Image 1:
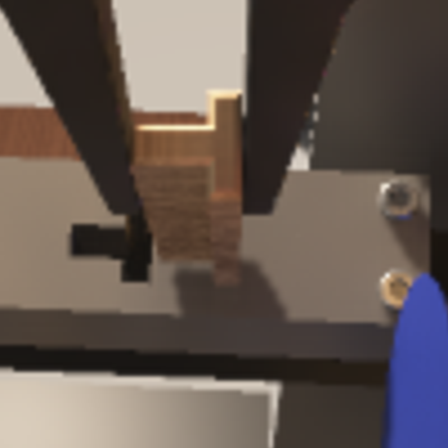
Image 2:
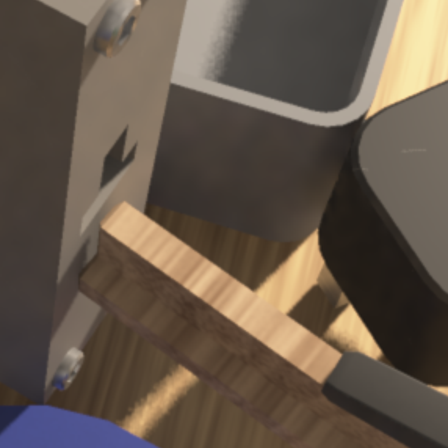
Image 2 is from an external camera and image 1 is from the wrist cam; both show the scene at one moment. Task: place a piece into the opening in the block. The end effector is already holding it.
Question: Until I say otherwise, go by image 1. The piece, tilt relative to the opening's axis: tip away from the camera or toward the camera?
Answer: away
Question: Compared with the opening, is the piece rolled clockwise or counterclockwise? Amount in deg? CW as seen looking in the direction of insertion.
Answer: counterclockwise, 2.6°
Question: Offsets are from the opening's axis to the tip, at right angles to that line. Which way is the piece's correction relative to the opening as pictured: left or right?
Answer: Left
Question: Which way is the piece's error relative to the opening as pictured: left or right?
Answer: Right
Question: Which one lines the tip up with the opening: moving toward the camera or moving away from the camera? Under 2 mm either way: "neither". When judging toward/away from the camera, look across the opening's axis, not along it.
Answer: away
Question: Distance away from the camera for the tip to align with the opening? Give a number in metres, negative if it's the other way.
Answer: 0.0041
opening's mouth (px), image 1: [111, 242]
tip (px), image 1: [199, 247]
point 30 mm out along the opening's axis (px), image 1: [90, 173]
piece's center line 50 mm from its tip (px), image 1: [188, 161]
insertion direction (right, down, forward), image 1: [0.00, 0.27, 0.96]
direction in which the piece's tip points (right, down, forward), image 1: [0.00, 0.16, 0.99]
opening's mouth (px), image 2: [111, 170]
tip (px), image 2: [105, 233]
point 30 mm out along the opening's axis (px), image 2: [313, 281]
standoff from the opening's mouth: 0.0008 m
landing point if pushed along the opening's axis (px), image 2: [100, 230]
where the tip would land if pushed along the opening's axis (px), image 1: [199, 249]
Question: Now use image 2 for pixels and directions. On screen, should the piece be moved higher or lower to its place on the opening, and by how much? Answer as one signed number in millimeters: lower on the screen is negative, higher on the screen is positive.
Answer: +7.8 mm
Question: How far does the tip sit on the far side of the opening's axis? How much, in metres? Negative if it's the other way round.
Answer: 0.0131
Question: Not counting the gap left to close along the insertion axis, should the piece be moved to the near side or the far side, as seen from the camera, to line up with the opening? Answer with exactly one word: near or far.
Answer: near
